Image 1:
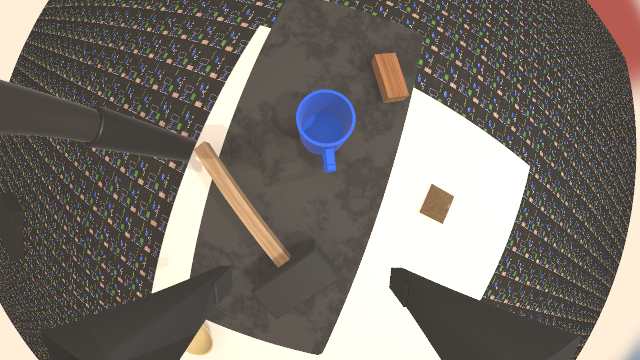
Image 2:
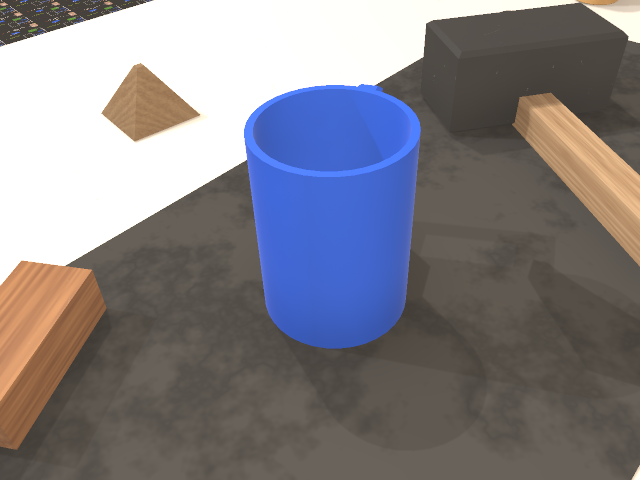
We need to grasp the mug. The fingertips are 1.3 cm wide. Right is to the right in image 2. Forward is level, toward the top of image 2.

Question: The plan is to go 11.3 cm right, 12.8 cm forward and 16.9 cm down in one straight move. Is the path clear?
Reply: Yes.
